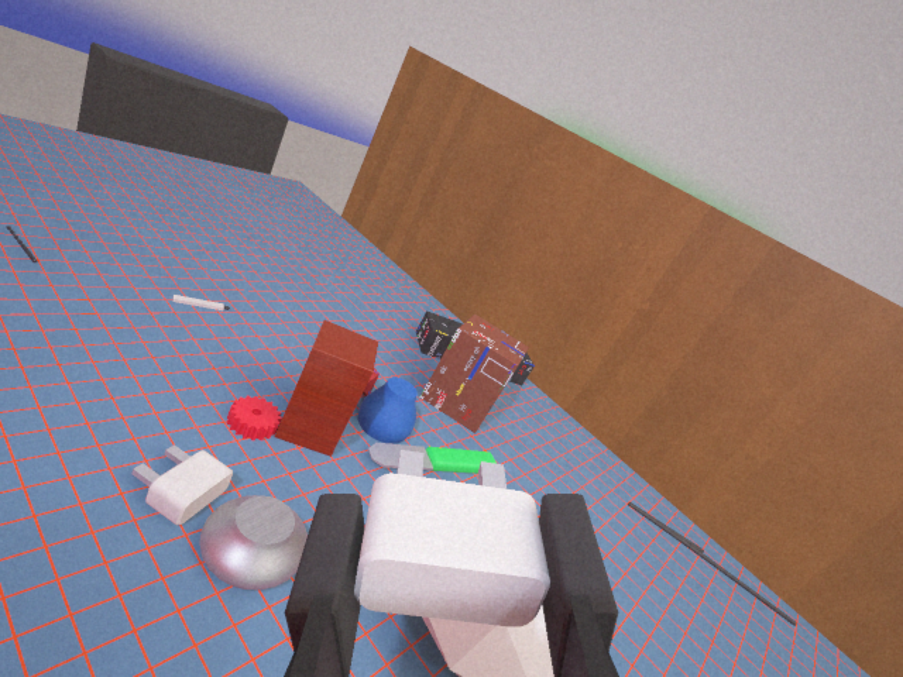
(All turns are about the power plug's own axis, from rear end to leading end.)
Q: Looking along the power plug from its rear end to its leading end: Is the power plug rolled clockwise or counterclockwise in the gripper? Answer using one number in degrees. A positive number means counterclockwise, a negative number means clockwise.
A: -11
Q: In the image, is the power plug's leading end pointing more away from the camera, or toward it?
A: away
